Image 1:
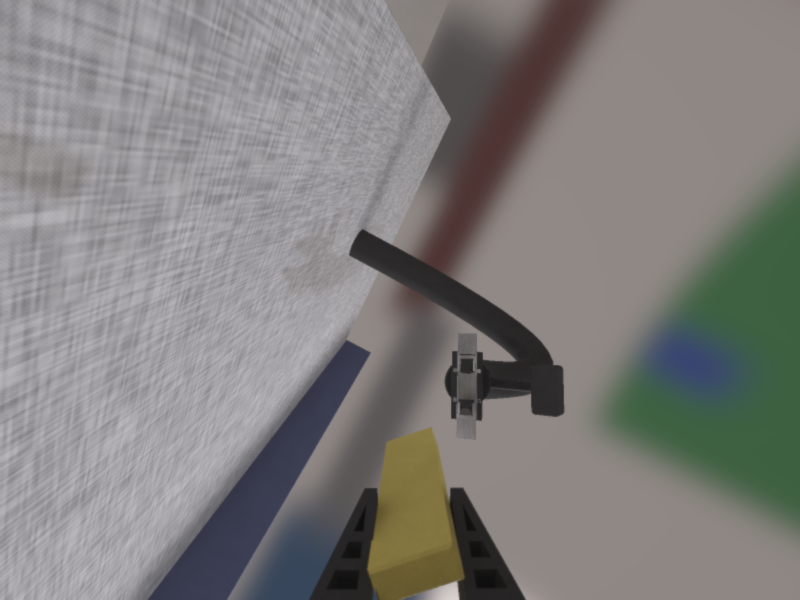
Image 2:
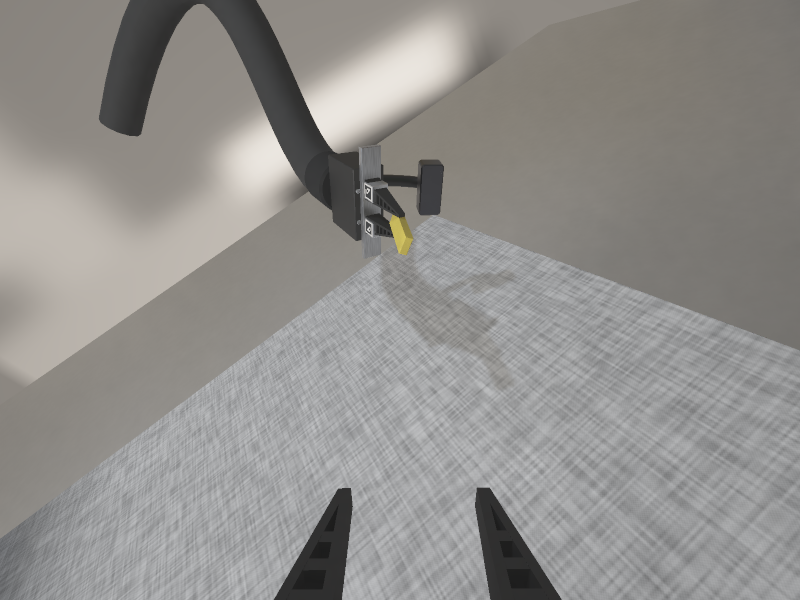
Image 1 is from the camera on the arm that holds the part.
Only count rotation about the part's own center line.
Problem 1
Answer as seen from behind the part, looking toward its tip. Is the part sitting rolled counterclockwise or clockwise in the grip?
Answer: Counterclockwise
